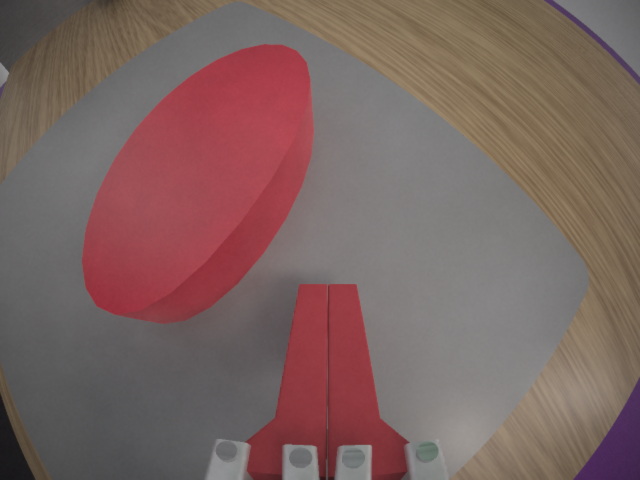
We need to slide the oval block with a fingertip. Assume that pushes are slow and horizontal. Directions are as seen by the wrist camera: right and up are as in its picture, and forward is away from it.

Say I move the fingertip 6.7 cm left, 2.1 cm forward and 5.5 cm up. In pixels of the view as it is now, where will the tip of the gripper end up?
[182, 175]

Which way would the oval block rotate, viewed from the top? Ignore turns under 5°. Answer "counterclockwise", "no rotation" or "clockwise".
clockwise
